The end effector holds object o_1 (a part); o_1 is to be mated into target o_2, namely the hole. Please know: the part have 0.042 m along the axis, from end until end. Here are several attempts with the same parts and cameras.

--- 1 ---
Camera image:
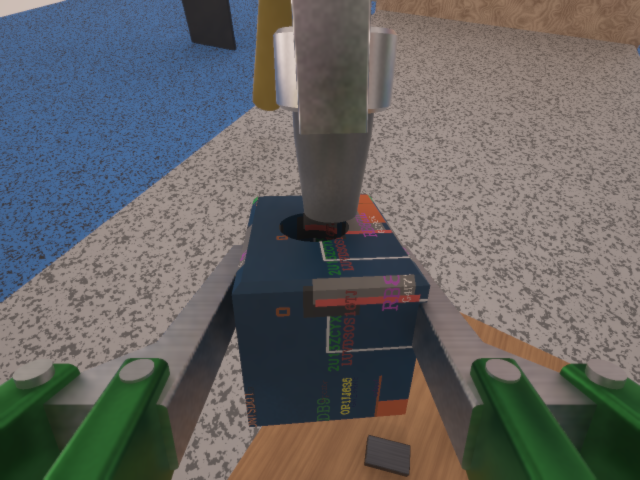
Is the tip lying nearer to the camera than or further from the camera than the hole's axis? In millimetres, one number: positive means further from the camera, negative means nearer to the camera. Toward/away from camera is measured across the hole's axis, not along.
1
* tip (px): (330, 211)
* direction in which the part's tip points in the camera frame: [-0.01, 0.88, 0.47]

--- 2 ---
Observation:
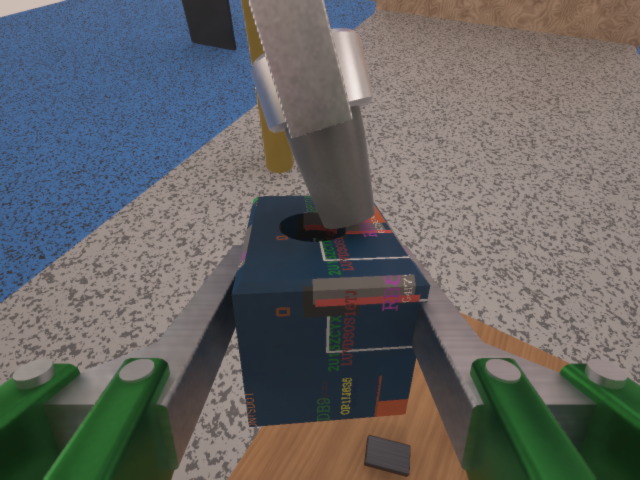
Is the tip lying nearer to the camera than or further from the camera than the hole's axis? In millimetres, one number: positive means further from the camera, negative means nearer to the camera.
0
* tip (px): (349, 218)
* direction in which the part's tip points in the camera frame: [0.28, 0.92, 0.28]

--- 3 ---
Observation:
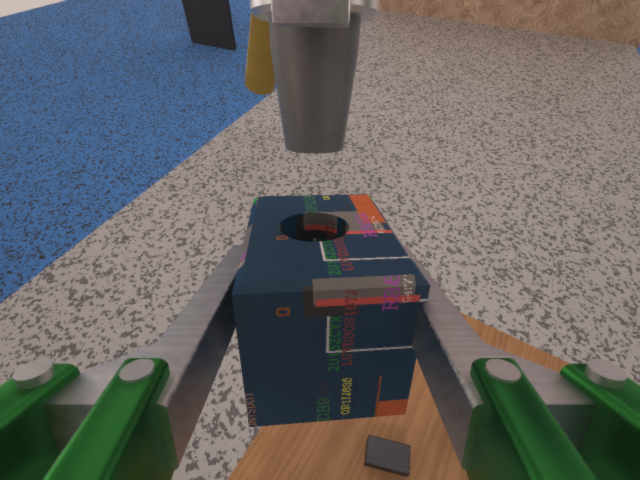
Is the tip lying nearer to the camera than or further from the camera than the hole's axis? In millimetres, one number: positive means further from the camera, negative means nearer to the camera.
0
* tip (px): (314, 147)
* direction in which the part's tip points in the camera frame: [-0.01, 0.89, 0.45]

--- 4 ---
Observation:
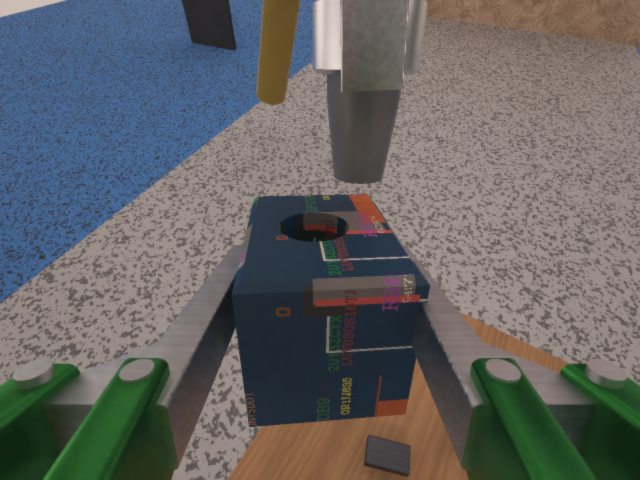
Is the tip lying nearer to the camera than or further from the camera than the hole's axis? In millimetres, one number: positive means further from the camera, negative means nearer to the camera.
12
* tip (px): (357, 176)
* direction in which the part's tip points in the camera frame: [-0.01, 0.89, 0.45]

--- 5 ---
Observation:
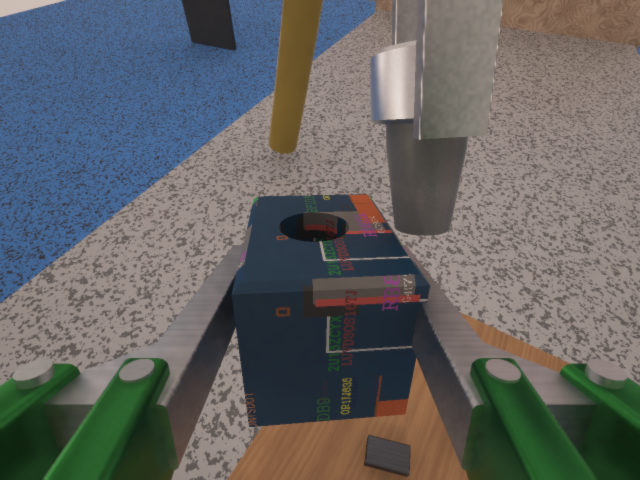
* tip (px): (421, 226)
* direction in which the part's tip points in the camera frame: [0.06, 0.94, 0.33]

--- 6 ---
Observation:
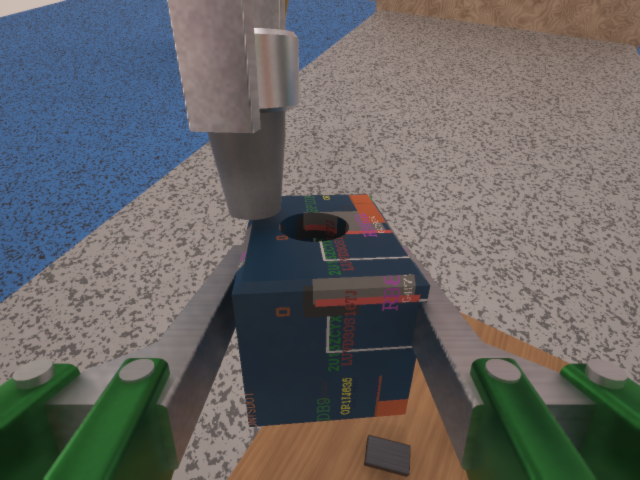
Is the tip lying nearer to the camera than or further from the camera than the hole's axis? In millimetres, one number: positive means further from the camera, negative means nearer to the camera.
5
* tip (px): (255, 209)
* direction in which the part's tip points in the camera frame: [0.00, 0.88, 0.47]

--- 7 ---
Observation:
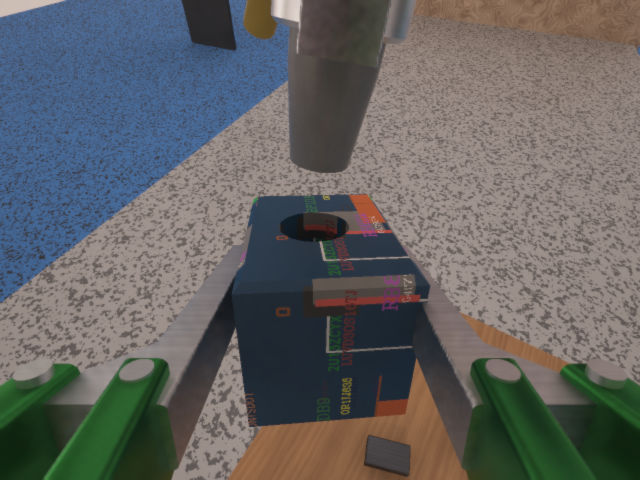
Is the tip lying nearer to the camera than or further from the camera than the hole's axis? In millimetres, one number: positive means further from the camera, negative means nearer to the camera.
-3
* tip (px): (319, 160)
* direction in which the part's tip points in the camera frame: [-0.15, 0.81, 0.57]

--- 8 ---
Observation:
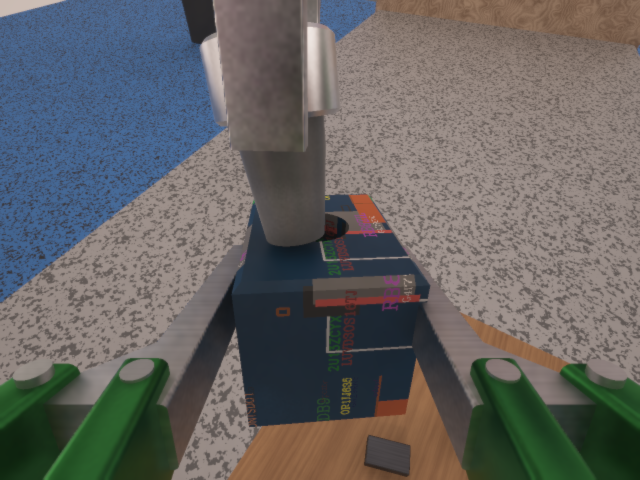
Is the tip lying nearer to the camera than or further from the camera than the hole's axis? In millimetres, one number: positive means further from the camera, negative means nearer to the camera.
-10
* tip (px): (295, 234)
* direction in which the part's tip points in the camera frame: [0.11, 0.92, 0.37]
